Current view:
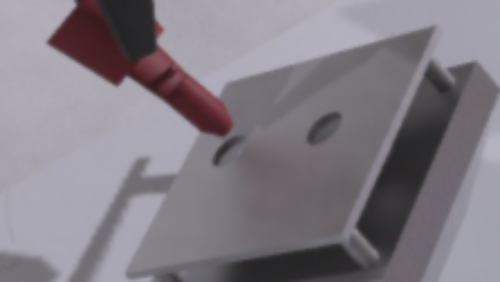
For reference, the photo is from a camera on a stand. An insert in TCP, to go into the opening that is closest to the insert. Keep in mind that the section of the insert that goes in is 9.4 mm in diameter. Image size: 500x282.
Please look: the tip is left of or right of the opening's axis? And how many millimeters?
right, 3.4 mm
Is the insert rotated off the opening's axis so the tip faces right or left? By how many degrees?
right, 8°
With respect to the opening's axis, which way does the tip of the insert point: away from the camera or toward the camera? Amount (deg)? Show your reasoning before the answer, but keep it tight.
If it were straight, the insert would be seen about 64° from end-on
It's seen about 85° from end-on
Its tail end leans 85 - 64 = 21° away from the camera, so its tip points toward the camera
Answer: toward, 21°
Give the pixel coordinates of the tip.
(228,131)
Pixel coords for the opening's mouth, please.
(228,151)
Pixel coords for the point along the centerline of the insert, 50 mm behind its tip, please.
(77,6)
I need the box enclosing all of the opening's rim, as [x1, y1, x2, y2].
[212, 135, 245, 167]
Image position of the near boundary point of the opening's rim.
(235,158)
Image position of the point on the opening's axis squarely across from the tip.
(220,142)
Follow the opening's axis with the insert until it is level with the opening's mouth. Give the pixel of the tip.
(236,139)
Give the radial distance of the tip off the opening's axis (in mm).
3.8 mm
